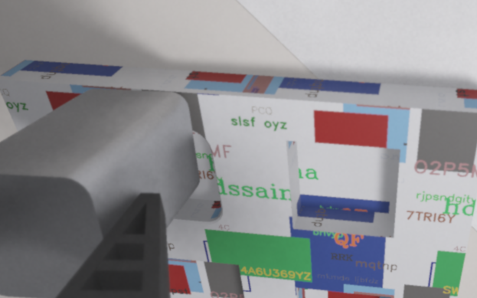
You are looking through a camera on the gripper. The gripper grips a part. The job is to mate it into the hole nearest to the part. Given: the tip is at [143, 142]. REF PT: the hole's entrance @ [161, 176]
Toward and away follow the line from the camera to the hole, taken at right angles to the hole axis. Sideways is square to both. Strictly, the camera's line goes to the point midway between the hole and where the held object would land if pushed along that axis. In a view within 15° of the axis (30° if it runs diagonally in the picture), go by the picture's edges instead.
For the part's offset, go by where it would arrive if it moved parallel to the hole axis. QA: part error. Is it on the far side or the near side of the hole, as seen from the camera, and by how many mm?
Near side, 11.1 mm
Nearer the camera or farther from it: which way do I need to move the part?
Farther from it.
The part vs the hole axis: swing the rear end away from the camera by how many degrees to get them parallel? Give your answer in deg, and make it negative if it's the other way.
7.3
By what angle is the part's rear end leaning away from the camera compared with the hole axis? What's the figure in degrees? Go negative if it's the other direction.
-7.3
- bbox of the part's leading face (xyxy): [78, 88, 201, 191]
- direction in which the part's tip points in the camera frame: [0.08, -0.52, 0.85]
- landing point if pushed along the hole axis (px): [148, 135]
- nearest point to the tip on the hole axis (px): [156, 183]
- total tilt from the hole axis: 8.1°
